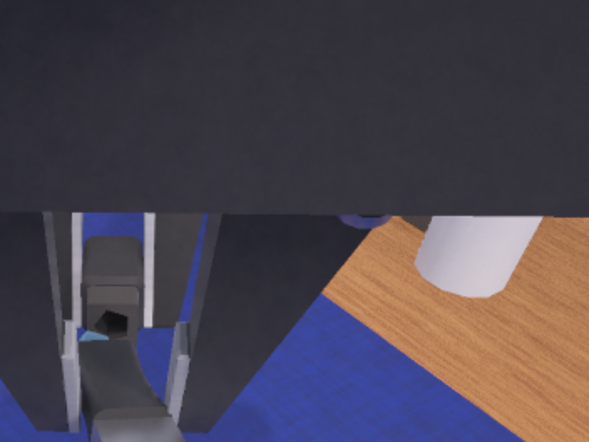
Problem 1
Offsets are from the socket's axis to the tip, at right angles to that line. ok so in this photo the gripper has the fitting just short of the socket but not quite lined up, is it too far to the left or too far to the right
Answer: too far to the left
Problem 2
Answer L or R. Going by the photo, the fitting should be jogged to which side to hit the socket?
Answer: R
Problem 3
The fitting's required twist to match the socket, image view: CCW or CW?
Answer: CCW
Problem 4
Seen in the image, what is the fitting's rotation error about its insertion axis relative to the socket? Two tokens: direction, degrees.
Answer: clockwise 6
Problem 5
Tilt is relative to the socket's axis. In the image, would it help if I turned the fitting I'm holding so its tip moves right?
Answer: Yes
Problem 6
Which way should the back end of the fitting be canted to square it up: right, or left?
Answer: It should be canted left.
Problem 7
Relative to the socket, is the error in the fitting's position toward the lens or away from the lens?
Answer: Away from the lens
